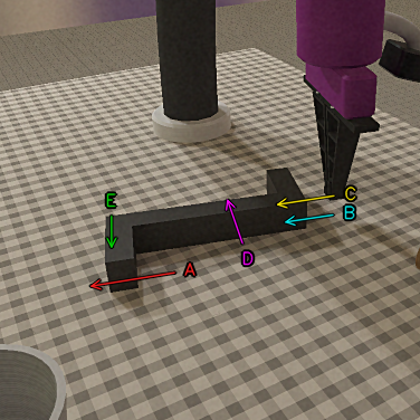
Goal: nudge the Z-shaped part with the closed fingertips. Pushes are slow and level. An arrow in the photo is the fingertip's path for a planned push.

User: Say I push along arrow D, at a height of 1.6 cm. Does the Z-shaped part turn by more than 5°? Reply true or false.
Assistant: true
